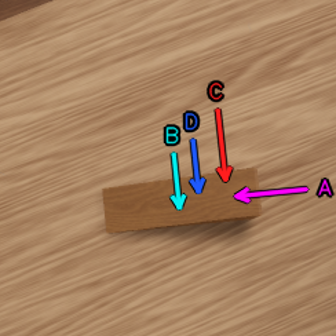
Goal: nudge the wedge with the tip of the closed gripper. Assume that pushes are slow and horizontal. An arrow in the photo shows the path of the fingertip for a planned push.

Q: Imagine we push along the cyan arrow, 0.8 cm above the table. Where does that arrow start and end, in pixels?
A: From (173, 154) to (179, 207)

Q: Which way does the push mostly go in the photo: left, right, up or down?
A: down

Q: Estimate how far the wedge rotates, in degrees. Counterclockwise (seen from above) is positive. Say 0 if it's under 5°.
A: 34
